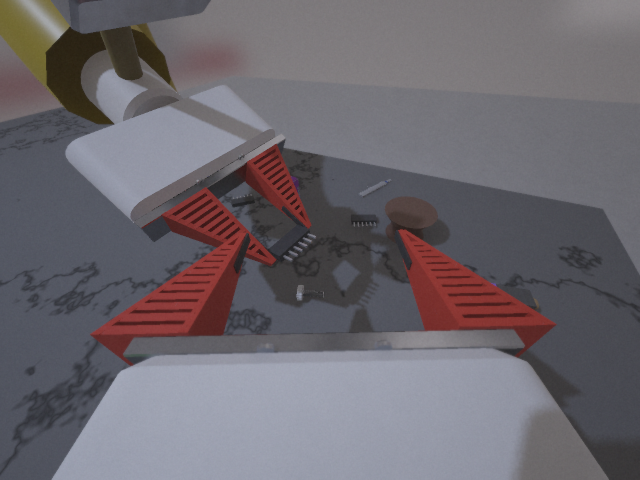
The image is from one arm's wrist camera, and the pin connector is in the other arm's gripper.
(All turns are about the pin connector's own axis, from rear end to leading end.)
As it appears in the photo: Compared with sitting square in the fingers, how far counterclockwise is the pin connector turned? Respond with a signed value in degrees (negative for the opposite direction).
-4
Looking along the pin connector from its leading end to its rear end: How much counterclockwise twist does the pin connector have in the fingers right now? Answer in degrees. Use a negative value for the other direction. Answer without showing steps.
-4
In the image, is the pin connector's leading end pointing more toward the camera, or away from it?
toward
